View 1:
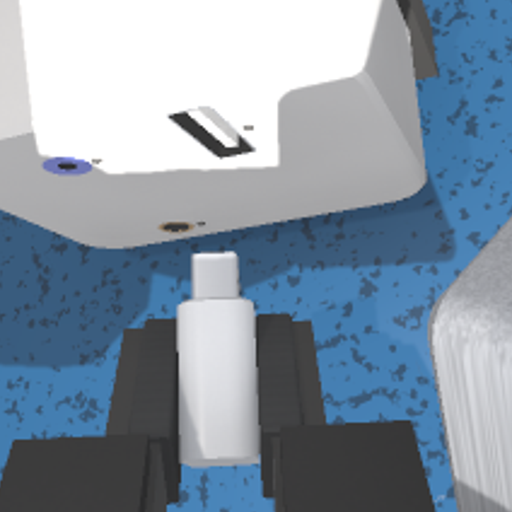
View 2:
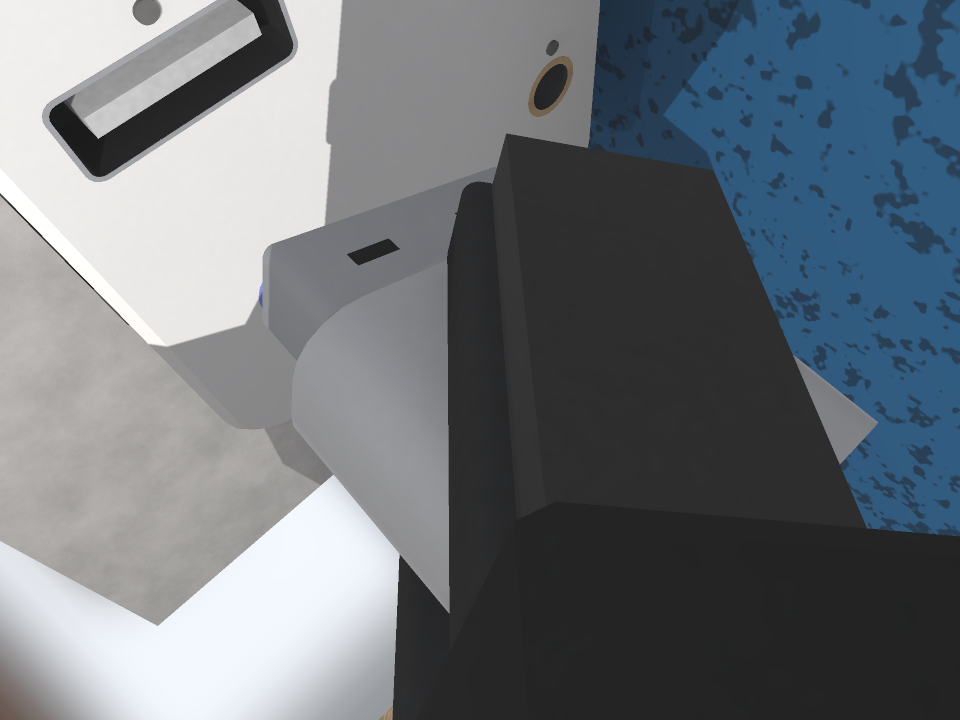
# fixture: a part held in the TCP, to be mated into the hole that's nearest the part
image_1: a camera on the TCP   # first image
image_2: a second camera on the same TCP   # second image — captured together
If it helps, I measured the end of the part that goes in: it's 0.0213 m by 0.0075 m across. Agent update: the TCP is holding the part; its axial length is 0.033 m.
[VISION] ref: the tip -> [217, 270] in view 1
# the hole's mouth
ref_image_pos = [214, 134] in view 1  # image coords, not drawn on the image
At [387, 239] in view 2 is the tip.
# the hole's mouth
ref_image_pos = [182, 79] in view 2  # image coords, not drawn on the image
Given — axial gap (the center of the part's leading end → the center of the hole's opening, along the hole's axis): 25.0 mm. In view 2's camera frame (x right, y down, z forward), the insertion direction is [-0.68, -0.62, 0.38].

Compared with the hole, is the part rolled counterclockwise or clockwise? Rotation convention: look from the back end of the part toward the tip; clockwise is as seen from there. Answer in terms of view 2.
clockwise
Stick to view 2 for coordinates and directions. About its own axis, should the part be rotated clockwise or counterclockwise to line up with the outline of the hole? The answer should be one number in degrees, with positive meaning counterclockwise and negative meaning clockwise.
22
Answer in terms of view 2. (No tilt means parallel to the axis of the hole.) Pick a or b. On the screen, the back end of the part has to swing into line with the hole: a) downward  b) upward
b
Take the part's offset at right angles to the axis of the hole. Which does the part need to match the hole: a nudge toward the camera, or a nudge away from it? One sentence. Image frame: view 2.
It needs a nudge toward the camera.
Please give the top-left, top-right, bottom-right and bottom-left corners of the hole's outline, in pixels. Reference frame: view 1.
[166, 115], [207, 106], [256, 150], [219, 158]
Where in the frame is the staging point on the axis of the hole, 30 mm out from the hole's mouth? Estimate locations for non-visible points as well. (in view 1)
[220, 294]
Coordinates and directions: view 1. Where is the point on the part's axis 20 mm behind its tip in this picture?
[220, 383]
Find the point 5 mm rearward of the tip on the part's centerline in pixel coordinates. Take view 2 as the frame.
[429, 279]
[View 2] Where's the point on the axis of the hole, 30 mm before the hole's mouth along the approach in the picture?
[408, 284]
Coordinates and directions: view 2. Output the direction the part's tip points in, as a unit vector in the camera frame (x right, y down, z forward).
[-0.66, -0.64, 0.39]
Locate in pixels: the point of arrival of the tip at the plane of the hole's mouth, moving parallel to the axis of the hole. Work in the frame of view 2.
[206, 80]
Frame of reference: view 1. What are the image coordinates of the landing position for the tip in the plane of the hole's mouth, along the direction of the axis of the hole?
[211, 139]
